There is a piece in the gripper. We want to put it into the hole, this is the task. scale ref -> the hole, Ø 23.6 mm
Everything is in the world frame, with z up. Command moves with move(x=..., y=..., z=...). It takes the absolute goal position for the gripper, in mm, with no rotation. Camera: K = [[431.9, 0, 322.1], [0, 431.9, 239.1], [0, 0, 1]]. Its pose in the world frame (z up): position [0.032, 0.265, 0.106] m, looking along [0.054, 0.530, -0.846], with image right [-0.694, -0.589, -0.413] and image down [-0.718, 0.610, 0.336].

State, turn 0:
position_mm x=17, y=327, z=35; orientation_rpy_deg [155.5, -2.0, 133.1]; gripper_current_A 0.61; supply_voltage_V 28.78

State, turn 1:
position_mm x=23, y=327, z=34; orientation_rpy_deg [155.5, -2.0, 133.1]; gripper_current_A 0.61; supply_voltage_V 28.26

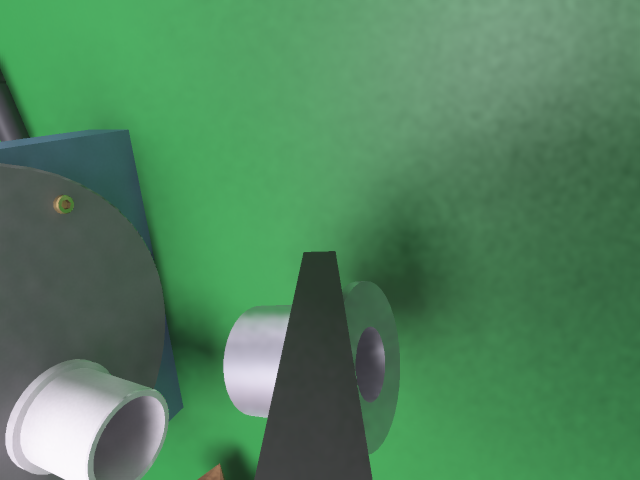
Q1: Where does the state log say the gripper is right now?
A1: x=23, y=327, z=34

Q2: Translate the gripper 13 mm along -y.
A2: move(x=23, y=314, z=34)
